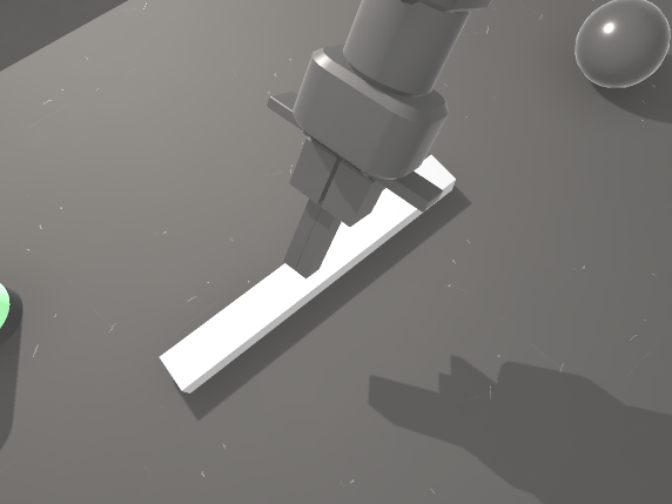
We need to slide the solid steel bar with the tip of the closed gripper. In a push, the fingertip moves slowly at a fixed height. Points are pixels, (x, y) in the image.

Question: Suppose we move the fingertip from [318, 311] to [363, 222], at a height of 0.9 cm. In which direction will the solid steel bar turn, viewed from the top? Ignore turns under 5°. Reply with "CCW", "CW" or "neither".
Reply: CCW
